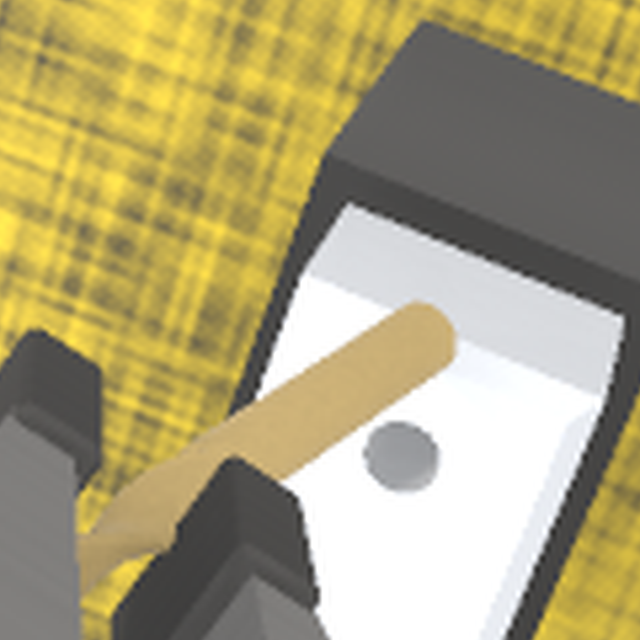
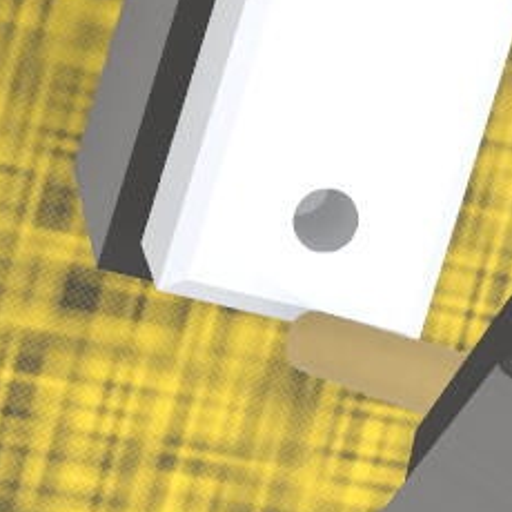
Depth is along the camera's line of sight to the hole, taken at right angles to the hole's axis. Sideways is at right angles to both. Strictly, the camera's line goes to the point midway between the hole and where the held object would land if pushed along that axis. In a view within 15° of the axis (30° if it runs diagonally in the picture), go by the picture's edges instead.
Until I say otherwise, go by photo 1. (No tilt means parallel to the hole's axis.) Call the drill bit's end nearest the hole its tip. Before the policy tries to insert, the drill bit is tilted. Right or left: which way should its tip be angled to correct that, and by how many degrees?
Left, 19 degrees
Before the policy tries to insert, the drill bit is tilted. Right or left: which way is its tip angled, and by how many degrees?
Right, 19 degrees
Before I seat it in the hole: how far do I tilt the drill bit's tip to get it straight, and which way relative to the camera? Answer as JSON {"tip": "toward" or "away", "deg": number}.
{"tip": "away", "deg": 11}
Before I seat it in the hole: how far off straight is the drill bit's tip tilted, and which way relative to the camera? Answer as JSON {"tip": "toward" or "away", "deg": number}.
{"tip": "toward", "deg": 11}
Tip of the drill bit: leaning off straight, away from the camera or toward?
Toward
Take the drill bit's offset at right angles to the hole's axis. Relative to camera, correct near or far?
Far
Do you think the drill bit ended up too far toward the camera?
Yes
